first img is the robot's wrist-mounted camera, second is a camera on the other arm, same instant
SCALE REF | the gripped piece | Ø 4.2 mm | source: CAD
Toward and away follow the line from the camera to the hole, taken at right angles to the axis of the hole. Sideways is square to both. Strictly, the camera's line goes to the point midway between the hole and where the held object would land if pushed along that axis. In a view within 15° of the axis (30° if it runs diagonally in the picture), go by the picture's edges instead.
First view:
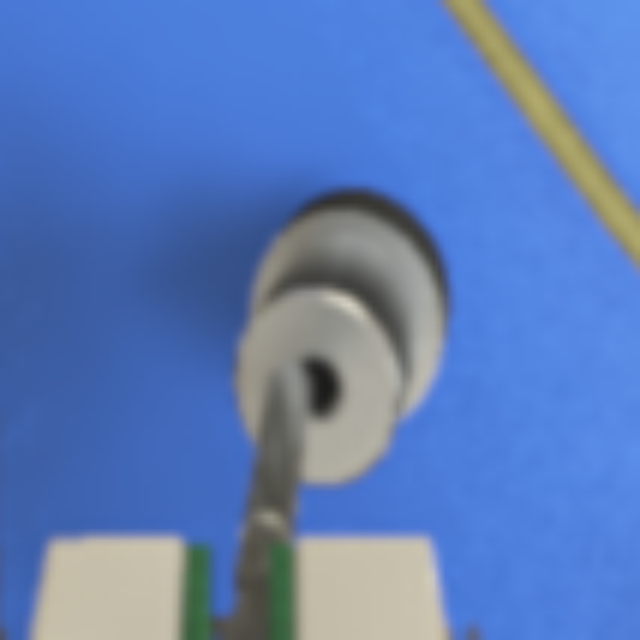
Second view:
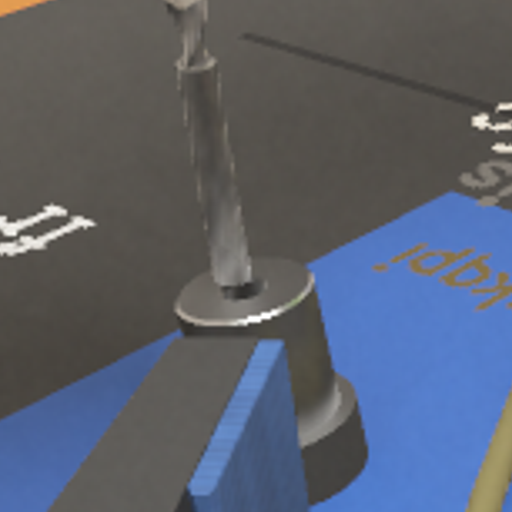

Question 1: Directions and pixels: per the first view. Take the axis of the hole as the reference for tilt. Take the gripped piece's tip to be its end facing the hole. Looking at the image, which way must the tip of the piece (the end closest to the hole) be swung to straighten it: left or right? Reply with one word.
right
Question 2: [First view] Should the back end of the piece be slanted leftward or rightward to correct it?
It should be slanted leftward.
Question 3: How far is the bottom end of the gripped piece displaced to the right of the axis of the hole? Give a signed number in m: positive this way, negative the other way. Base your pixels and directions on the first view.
-0.0023
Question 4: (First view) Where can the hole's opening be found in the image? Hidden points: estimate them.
x=315, y=388
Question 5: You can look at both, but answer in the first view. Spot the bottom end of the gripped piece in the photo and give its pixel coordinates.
x=288, y=386
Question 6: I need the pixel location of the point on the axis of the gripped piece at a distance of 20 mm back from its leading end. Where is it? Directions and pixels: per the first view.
x=274, y=489
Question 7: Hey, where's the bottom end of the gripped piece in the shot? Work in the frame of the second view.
x=233, y=278
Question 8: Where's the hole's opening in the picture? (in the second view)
x=244, y=288
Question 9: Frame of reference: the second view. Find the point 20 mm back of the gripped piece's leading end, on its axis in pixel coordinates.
x=207, y=132
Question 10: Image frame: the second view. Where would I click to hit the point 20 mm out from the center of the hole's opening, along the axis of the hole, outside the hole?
x=206, y=133
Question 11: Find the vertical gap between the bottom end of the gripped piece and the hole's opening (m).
0.0004
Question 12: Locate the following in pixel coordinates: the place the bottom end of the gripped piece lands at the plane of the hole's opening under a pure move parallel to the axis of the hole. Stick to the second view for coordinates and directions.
x=233, y=281
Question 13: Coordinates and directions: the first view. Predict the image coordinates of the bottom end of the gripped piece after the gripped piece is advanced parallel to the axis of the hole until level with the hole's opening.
x=289, y=384
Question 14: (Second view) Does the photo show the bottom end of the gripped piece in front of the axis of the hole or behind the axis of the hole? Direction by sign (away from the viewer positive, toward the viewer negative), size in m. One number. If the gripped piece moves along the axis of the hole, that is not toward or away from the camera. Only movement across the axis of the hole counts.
0.0023
